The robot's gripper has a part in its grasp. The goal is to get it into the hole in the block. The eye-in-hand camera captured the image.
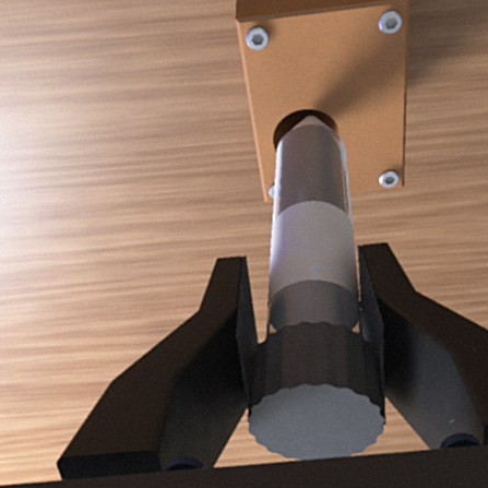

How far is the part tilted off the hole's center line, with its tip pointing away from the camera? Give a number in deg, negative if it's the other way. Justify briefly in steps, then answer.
If it were straight, the part would be seen about 31° from end-on
It's seen about 30° from end-on
Its rear end leans 31 - 30 = 1° towards the camera, so its tip points away from the camera
So: 1

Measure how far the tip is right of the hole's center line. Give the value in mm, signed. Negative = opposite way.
2.1

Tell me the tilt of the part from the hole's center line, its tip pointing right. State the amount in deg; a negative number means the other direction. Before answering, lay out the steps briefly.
Tip at [310, 123]
50 mm back along its center line: [312, 223]
If it were straight, that would be at [325, 225]
The difference has a component of 12.6 px left
At about 3.95 px/mm, that's 12.6 / 3.95 = 3.2 mm
Its rear end leans asin(3.2 / 50) = 4° that way, so its tip points right
So: 4

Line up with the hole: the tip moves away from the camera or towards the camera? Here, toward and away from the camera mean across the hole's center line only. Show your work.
Tip at [310, 123], hole at [306, 138]
Gap along the axis ≈ 0.3 mm
Pushed straight in, it lands at [310, 122]
Its miss has a component of 15.5 px towards the camera
Scale that way ≈ 2.73 px/mm
Offset = 15.5 / 2.73 = 5.7 mm
So: away
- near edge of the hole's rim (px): [302, 109]
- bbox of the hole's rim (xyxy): [272, 109, 339, 166]
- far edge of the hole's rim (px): [310, 166]
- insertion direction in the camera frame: [-0.04, -0.67, 0.74]
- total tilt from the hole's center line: 4°
